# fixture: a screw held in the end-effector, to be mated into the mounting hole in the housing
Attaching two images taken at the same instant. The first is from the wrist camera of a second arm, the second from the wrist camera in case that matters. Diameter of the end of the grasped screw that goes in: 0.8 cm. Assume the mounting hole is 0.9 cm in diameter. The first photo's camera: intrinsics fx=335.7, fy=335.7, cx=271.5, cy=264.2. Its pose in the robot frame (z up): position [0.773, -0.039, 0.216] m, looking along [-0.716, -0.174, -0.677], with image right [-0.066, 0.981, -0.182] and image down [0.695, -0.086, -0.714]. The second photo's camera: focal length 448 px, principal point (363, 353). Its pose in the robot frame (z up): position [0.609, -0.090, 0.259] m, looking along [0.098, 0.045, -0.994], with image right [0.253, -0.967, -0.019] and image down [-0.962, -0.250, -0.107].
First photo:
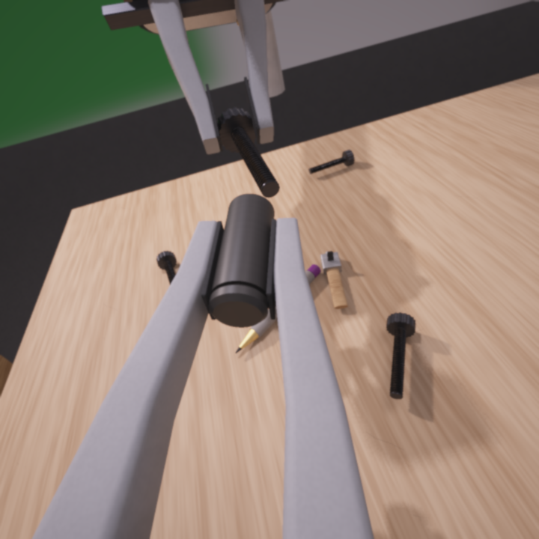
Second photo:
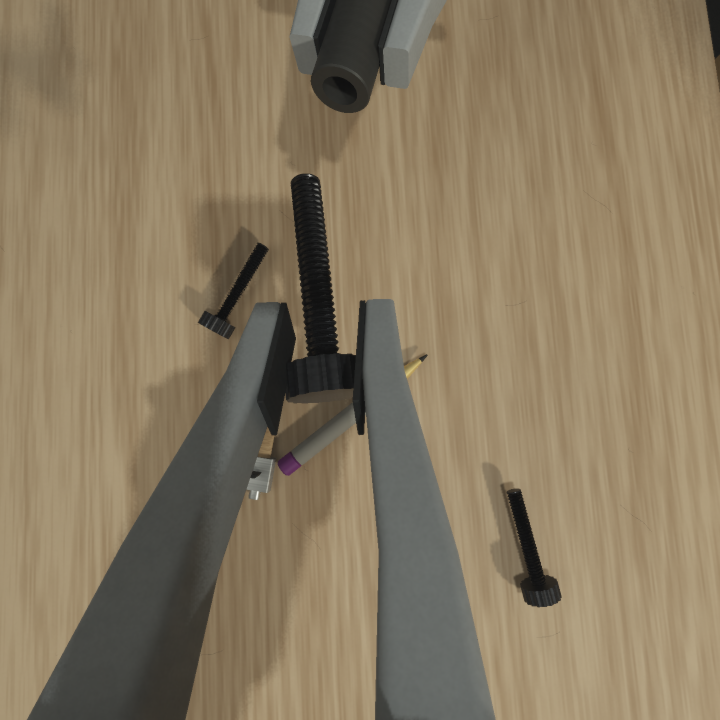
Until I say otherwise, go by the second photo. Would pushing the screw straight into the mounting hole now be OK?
Not yet. Swing the screw's tail end 20 deg to the left and 8 deg further from the camera, pivoting on its tip. Move the screw 1.4 mm to the right and 8.9 mm nearer to the camera. Then push it straight in.
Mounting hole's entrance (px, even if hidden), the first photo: (251, 211)
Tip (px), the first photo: (270, 189)
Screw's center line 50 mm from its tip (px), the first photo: (237, 133)
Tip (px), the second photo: (305, 181)
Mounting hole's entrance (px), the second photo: (339, 91)
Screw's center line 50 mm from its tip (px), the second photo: (324, 368)
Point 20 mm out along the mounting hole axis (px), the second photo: (318, 160)
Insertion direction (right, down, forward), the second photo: [0.25, -0.95, 0.19]
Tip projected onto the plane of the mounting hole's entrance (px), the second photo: (327, 111)
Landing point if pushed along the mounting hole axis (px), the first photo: (267, 228)
